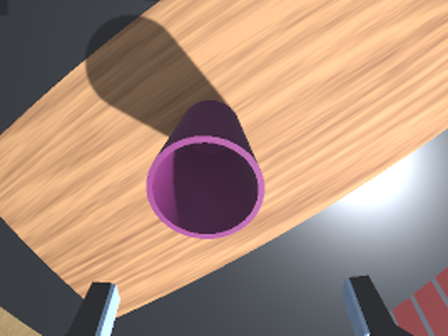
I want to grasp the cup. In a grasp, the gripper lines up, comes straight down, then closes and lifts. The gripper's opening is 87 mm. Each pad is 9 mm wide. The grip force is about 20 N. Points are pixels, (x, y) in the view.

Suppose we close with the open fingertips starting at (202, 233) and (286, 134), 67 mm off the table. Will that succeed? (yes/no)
no
